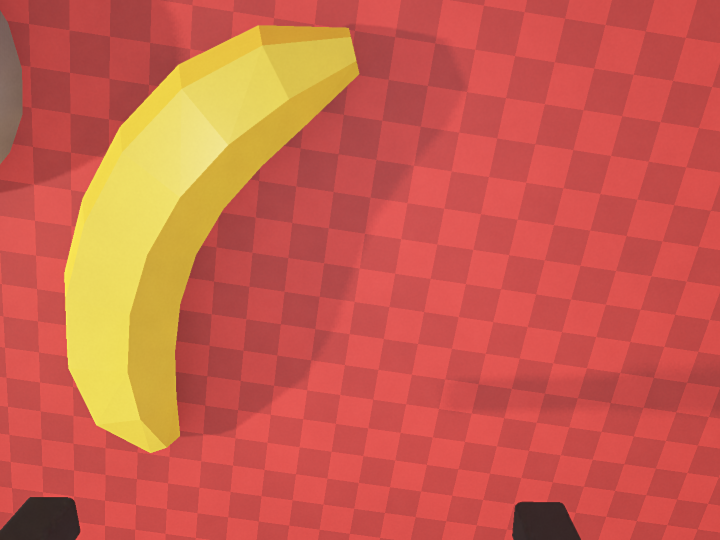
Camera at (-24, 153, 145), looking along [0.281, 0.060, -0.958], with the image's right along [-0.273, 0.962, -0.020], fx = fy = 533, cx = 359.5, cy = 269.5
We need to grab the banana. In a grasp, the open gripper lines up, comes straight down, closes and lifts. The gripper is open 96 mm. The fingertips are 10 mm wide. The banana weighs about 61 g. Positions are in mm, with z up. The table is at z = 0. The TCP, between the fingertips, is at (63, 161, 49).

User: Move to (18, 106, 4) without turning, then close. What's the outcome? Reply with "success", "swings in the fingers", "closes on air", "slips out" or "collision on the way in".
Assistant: success

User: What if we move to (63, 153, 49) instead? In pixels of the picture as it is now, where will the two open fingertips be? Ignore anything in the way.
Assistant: (46, 507) and (481, 512)

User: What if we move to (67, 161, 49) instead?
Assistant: (76, 527) and (507, 532)

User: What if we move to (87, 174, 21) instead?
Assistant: (164, 521) and (501, 525)
